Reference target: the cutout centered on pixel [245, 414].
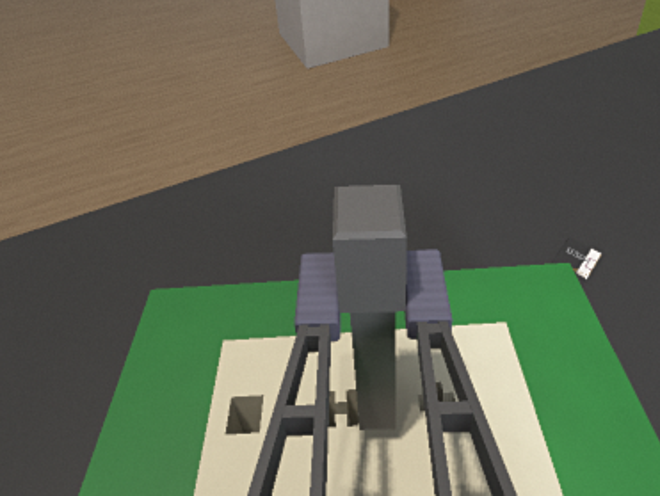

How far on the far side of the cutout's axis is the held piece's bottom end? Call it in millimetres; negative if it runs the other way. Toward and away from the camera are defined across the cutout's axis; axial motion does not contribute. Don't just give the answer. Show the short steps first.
Tip at (376, 409), cutout at (245, 414)
Gap along the axis ≈ 9.8 mm
Pushed straight in, it lands at (377, 425)
Its miss has a component of 52.6 px to the near side
Scale that way ≈ 3.48 px/mm
Offset = 52.6 / 3.48 = 15.1 mm
=> -15.1

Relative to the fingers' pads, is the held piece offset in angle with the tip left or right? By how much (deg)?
0°
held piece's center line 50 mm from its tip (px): (372, 308)
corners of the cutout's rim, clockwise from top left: (231, 397), (263, 394), (259, 432), (225, 435)
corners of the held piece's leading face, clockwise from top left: (358, 390), (392, 389), (395, 429), (359, 429)
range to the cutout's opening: 19.4 cm
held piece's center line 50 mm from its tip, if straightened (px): (372, 308)
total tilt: 0°
